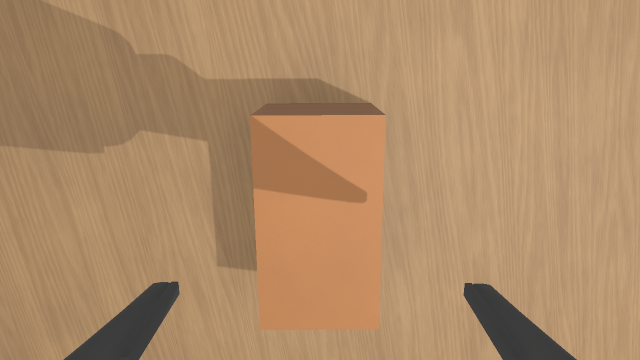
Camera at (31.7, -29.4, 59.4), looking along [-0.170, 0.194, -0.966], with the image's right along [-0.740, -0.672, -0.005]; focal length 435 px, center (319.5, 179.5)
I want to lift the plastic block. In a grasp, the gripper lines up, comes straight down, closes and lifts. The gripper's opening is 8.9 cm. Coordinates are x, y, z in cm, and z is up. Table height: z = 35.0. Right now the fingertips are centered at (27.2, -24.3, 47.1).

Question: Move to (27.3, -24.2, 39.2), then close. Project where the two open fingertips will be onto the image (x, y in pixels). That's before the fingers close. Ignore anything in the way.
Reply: (226, 207) and (408, 207)

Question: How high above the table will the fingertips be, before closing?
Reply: 4.2 cm

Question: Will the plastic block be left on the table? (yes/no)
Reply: no

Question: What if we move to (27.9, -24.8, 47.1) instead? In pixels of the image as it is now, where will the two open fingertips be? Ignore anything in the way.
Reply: (169, 264) and (457, 265)

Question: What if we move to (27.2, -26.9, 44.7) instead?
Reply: (244, 206) and (495, 207)

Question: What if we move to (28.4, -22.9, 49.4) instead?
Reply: (83, 338) and (420, 340)

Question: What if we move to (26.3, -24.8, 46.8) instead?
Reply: (213, 290) and (491, 291)

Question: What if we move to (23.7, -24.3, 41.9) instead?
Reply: (278, 276) and (480, 277)
